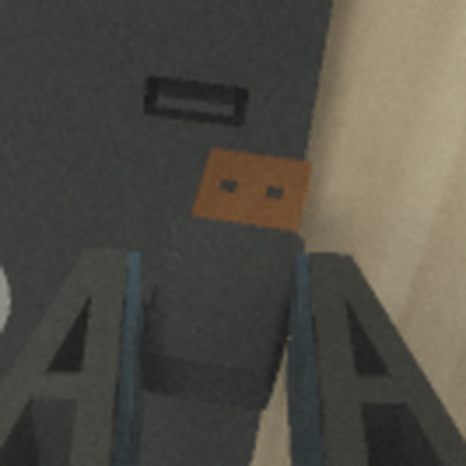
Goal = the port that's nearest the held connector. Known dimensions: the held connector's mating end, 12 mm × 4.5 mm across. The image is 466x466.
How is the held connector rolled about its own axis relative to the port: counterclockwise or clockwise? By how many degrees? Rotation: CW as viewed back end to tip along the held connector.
counterclockwise, 6°
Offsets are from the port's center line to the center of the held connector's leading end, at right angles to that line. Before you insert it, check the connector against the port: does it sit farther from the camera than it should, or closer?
Farther
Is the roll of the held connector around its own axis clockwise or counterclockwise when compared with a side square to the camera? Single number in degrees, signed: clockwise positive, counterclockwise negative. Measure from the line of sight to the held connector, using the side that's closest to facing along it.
-10
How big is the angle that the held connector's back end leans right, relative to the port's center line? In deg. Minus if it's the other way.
-11
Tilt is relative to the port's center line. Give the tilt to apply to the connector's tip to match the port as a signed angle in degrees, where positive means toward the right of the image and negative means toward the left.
-11°
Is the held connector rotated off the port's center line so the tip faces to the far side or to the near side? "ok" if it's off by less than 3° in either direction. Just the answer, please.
near side
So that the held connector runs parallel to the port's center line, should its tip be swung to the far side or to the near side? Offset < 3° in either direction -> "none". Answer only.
far side
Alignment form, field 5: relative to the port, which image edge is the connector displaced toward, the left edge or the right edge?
Right edge
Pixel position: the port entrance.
(195, 101)
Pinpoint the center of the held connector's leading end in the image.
(261, 167)
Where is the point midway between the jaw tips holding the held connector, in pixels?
(216, 315)
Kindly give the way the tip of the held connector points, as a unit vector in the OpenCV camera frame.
[0.20, -0.78, 0.59]
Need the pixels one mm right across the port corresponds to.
8.1
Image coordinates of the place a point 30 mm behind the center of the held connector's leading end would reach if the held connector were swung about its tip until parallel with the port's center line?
(265, 293)
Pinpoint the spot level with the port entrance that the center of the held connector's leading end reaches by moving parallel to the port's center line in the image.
(260, 125)
